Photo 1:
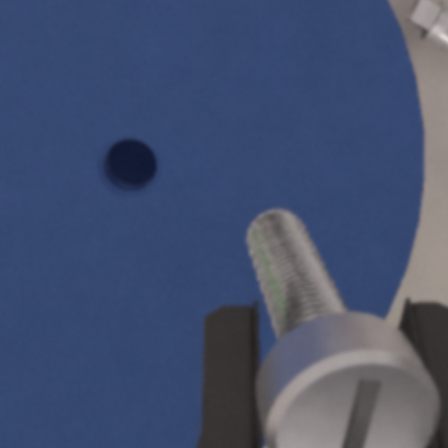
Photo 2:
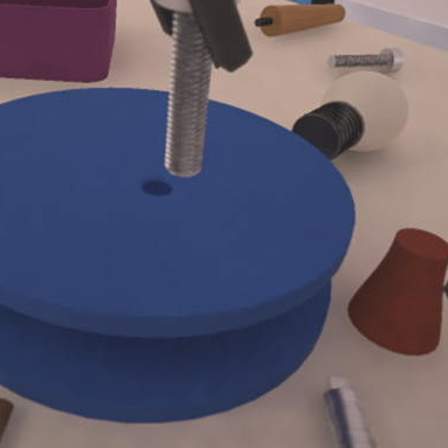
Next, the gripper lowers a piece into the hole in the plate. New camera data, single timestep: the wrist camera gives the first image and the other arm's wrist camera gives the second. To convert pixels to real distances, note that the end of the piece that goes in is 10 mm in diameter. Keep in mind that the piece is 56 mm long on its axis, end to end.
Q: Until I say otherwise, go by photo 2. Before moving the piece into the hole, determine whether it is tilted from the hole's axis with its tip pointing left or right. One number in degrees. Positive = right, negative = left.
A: 2

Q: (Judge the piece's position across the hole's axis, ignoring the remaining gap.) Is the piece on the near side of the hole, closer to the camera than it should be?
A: Yes

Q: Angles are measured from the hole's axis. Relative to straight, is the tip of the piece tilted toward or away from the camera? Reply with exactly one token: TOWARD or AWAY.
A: AWAY
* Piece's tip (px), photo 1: [275, 235]
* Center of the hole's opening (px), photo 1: [129, 166]
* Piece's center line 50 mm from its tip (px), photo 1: [344, 400]
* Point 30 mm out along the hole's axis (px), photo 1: [107, 203]
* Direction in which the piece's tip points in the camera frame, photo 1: [-0.08, -0.25, 0.97]
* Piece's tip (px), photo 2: [183, 166]
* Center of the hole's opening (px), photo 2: [156, 185]
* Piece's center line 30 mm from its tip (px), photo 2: [191, 65]
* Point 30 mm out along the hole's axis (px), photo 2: [165, 103]
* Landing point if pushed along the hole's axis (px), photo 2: [174, 235]
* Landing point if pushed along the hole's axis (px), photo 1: [268, 202]
